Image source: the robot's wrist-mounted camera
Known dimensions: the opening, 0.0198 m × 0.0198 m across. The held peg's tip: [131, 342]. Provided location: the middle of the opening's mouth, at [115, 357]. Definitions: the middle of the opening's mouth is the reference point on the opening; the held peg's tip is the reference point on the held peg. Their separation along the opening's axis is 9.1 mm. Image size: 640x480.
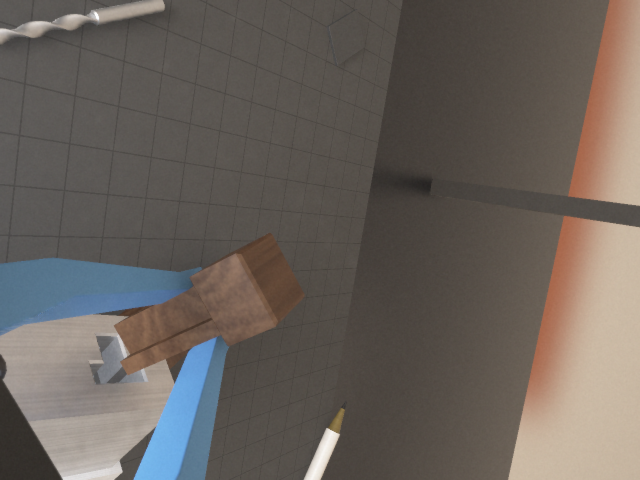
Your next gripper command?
Swing the held peg's rear end 15 degrees to the left and 7 degrees further from the camera, pivoting on its leading end. Turn it 30 degrees clockwise, as seen from its rear end. Shift the held peg 0.9 mm nearer to the camera. Then guide it straight in.
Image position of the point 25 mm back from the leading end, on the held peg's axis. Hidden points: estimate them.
[181, 319]
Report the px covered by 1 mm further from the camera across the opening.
2.1
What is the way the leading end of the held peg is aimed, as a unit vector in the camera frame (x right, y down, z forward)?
[-0.82, 0.40, 0.40]
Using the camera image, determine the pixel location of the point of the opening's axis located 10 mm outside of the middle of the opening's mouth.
[130, 341]
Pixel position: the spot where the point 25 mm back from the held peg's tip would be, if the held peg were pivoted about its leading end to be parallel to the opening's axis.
[171, 300]
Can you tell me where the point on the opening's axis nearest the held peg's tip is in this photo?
[128, 342]
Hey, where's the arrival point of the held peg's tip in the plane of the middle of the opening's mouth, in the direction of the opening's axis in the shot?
[117, 357]
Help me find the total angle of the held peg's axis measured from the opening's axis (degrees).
17
